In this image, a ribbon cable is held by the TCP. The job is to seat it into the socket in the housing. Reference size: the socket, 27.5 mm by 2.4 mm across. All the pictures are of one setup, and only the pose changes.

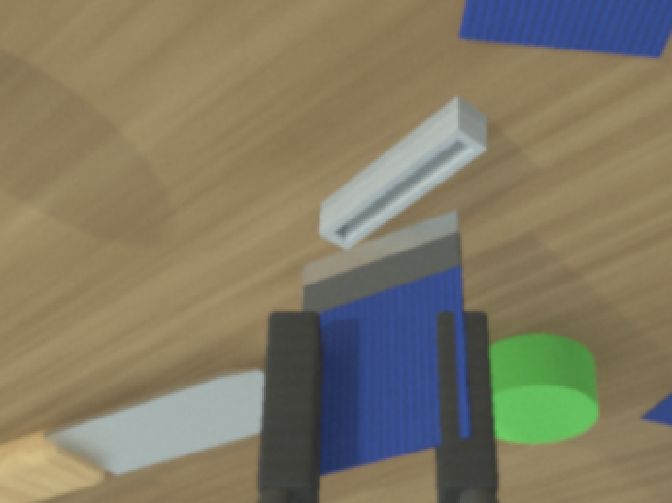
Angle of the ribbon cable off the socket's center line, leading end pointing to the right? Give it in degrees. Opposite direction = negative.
-2
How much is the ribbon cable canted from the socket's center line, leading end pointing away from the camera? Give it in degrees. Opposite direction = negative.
1
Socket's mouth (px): (397, 194)
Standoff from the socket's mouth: 3.2 mm

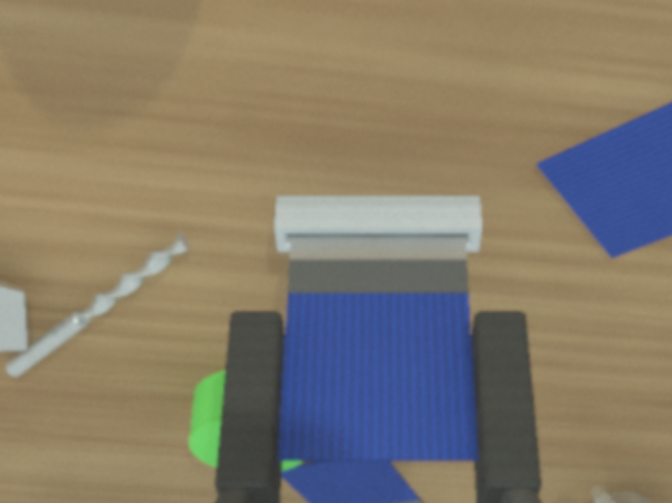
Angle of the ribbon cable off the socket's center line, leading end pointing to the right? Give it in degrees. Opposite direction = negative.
0
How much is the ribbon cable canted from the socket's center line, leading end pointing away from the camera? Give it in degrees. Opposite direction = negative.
0
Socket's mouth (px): (378, 239)
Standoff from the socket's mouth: 0.2 mm
